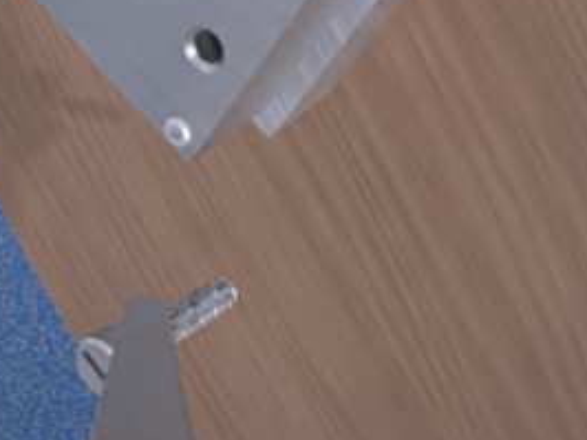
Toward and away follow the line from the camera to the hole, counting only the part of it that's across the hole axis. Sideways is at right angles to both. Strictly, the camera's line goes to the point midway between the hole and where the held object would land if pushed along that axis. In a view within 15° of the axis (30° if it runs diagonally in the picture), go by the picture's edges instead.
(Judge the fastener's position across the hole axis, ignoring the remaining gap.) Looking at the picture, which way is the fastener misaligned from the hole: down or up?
Down
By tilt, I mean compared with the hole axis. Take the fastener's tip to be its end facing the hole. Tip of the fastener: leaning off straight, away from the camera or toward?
Away
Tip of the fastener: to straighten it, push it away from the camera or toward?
Toward
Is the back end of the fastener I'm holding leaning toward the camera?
Yes.
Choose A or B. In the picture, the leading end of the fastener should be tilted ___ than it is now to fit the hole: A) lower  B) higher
B
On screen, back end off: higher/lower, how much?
Higher, 6°
